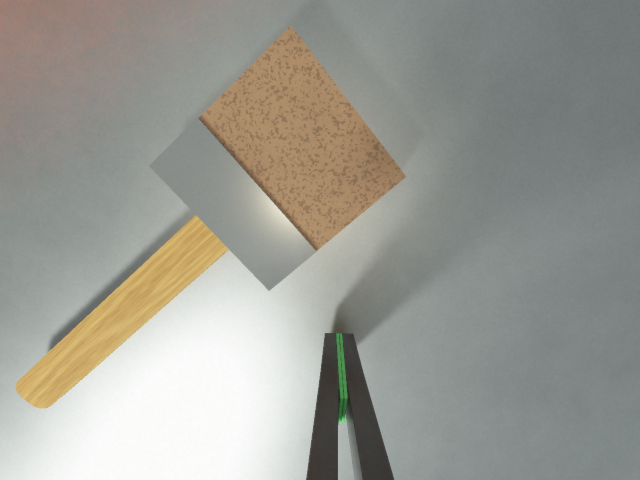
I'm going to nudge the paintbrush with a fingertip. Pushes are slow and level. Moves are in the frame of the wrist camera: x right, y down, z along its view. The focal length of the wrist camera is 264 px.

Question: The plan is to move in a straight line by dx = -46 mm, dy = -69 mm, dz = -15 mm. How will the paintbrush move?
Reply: It slides, and turns counterclockwise by about 25° (seen from above).
